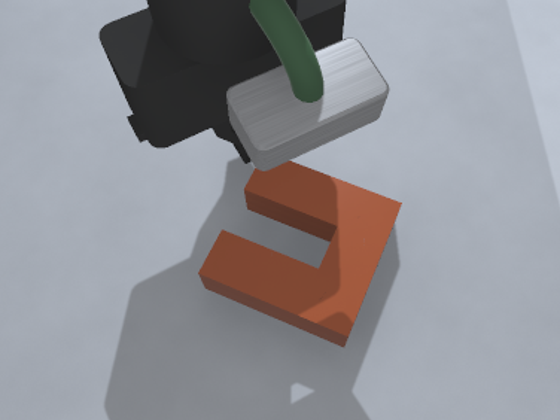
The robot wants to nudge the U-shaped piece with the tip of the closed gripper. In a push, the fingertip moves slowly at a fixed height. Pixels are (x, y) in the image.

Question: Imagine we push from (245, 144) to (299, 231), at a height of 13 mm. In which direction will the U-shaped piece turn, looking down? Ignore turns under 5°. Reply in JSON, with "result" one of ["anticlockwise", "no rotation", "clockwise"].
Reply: {"result": "clockwise"}
